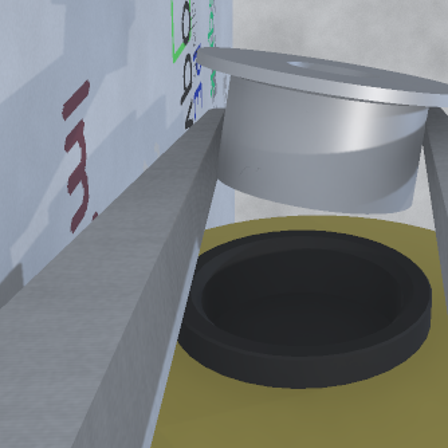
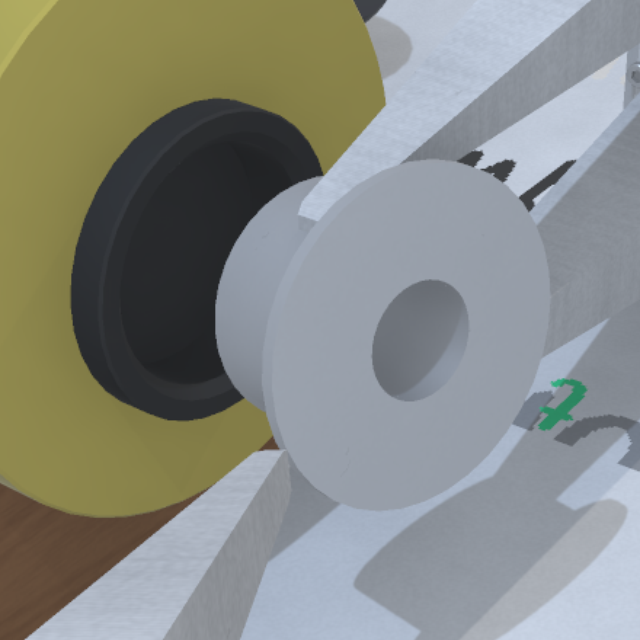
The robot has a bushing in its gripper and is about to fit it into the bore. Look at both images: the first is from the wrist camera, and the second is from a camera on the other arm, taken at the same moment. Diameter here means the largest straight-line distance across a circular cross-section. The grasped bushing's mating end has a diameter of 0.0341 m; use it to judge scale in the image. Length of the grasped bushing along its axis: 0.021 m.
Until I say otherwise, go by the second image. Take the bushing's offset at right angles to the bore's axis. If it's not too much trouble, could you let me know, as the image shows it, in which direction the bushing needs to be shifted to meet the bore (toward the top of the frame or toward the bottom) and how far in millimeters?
Toward the bottom of the frame, 0.8 mm

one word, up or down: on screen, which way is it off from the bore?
up

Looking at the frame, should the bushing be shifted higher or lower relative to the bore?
Lower

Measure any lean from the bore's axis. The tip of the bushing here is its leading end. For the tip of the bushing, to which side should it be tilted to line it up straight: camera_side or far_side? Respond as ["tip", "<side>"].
["tip", "camera_side"]

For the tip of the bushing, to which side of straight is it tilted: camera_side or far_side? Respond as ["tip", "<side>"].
["tip", "far_side"]

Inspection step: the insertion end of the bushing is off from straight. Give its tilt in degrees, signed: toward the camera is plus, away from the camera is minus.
-13°

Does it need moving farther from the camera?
Yes.

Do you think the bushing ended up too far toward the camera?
Yes

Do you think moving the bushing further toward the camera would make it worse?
Yes
